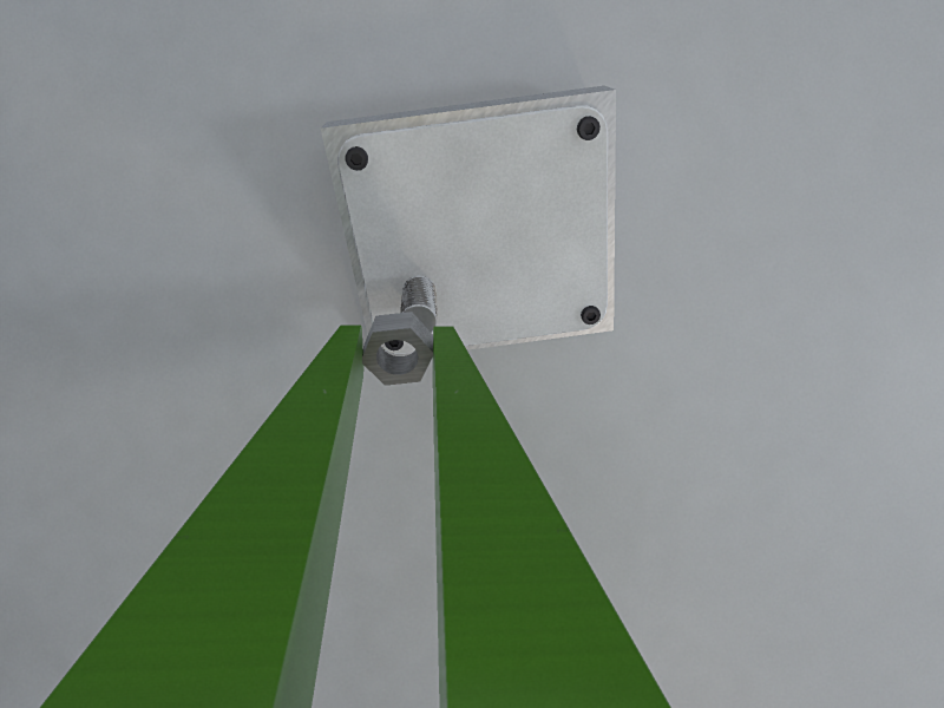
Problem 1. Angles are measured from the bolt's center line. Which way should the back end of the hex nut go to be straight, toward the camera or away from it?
Toward the camera, by 4°.

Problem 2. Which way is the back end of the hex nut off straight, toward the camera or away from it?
Away from the camera, by 4°.

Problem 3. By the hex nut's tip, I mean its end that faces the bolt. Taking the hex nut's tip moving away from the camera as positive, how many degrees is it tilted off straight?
-4°

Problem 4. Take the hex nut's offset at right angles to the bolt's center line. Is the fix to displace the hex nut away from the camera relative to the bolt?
No

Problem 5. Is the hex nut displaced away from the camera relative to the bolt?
Yes

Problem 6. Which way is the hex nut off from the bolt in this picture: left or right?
left

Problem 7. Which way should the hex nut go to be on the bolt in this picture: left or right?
right
